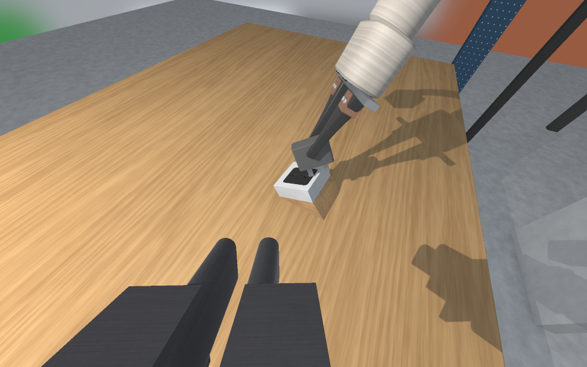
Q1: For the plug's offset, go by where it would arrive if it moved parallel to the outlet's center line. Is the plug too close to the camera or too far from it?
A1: Too close
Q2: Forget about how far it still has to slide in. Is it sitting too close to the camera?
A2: Yes
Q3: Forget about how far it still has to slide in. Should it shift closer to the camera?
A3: No
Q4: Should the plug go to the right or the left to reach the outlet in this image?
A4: The left
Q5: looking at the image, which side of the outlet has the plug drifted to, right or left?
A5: right
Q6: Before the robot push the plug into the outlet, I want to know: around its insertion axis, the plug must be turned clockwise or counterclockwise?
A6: Clockwise
